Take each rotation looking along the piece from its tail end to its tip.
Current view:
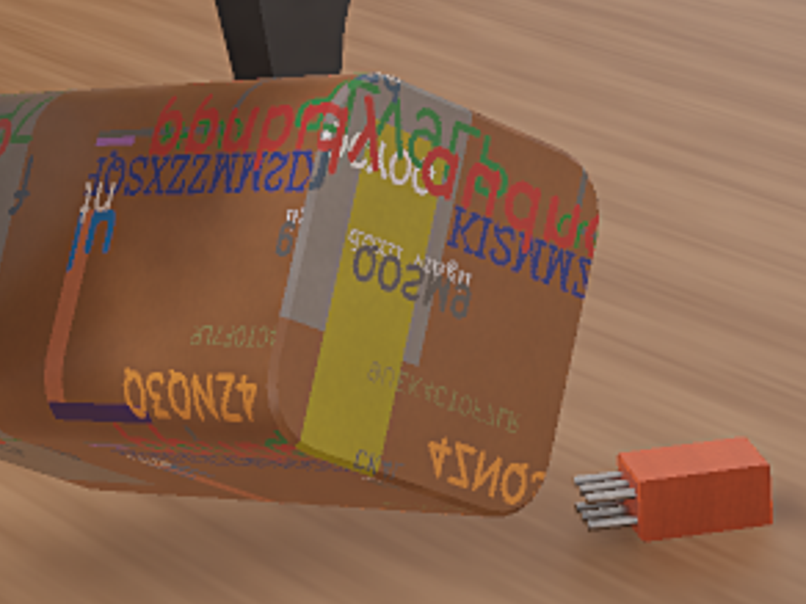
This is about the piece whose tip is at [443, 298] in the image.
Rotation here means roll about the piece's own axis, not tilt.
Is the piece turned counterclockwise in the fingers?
yes

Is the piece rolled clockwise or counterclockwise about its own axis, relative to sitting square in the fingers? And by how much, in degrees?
30.5 degrees counterclockwise

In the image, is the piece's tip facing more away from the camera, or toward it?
toward
